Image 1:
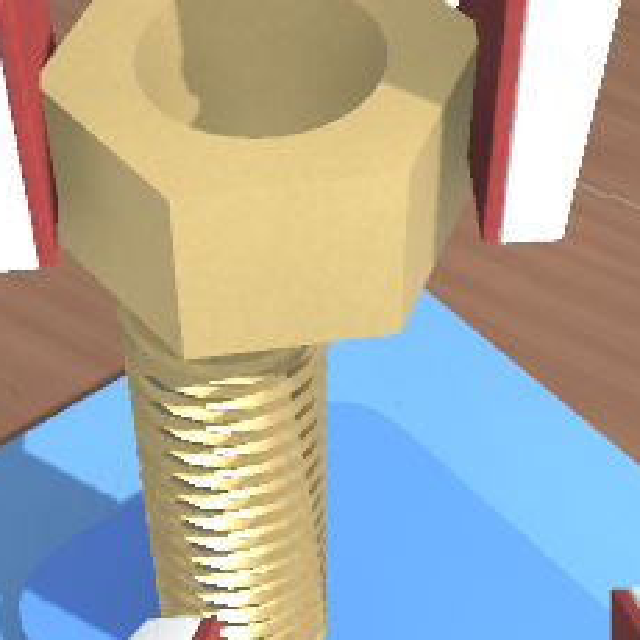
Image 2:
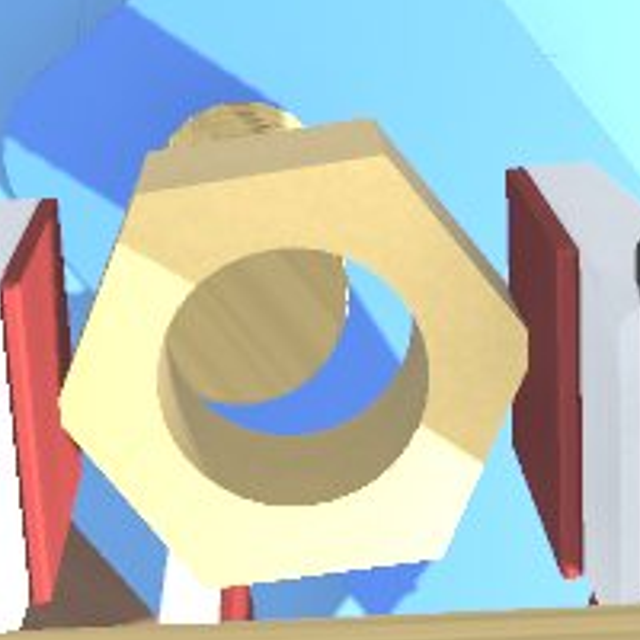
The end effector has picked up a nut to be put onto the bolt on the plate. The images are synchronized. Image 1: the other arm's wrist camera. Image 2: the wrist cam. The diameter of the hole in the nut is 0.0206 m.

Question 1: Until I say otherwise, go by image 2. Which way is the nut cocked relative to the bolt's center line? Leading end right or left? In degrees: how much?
0°
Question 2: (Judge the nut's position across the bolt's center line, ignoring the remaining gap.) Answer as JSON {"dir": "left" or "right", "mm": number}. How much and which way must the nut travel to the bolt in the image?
{"dir": "left", "mm": 4.3}
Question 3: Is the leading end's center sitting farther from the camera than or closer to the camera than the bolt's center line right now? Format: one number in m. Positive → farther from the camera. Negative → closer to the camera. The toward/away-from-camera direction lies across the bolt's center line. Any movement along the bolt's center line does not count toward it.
-0.0007
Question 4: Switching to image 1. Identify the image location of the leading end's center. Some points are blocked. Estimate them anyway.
(266, 222)
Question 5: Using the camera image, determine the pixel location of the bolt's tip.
(222, 294)
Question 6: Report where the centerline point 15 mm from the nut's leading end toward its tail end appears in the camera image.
(261, 76)
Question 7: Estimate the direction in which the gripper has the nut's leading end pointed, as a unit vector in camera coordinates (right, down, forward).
[0.04, 0.53, 0.85]
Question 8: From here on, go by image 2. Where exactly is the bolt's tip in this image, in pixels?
(237, 303)
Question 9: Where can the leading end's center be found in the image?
(288, 319)
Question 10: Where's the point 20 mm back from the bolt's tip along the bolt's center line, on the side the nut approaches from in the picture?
(235, 370)
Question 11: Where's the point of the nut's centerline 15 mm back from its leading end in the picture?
(291, 372)
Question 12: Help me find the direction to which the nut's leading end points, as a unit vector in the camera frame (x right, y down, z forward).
[0.08, -0.29, 0.95]
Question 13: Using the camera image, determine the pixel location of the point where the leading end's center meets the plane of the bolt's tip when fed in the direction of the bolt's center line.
(286, 295)
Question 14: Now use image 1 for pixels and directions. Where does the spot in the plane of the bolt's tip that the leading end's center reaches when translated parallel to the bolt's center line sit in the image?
(268, 288)
